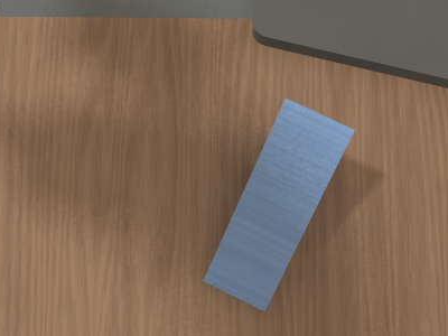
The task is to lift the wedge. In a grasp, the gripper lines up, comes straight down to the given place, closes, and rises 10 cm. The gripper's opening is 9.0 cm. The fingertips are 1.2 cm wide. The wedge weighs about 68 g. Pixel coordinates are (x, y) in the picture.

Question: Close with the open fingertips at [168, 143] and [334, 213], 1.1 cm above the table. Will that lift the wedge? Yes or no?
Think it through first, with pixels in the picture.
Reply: Way in: clear.
The fingers overlap it by 2.6 cm from their tips.
Width at the pads: 3.3 cm
Once gripped, the pads press on it head-on.
Weight: about 68 g
Center of mass: [284, 191], 0.2 cm horizontally from the middle of where it's gripped
The pads can hold that.
Answer: Yes
